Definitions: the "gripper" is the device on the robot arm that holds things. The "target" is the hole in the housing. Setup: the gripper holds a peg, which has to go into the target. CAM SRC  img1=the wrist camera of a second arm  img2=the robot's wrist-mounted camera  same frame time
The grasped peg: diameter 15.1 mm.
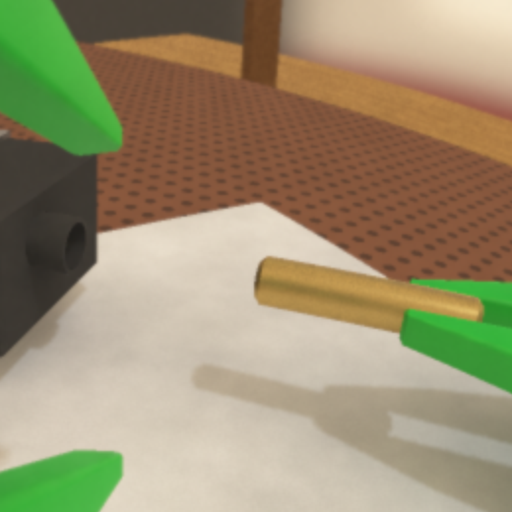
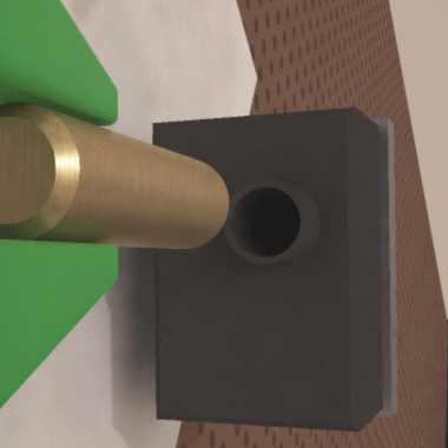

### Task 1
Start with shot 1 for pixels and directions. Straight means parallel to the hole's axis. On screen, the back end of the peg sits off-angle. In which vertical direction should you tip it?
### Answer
Down
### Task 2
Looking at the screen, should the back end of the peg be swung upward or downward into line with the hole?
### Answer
downward
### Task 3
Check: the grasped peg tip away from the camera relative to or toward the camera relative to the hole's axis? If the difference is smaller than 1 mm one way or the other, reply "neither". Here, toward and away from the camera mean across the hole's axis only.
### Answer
Toward
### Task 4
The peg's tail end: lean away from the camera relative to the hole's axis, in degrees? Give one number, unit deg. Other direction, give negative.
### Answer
-1
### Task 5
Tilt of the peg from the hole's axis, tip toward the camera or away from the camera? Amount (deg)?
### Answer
Away, 1°
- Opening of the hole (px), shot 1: (75, 245)
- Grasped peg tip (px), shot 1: (258, 279)
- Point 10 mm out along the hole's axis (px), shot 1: (103, 251)
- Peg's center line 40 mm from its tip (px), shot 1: (388, 305)
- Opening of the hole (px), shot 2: (265, 222)
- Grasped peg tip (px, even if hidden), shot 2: (187, 204)
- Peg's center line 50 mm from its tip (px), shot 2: (72, 182)
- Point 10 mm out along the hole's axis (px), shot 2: (253, 220)
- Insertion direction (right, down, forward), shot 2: [0.44, -0.01, 0.90]
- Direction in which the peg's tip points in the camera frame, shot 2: [0.40, 0.00, 0.91]
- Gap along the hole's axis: 61 mm
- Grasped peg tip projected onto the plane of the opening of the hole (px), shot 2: (274, 216)
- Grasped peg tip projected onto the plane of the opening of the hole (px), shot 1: (73, 241)
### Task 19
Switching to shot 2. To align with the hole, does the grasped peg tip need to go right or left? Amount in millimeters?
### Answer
Left, 2 mm
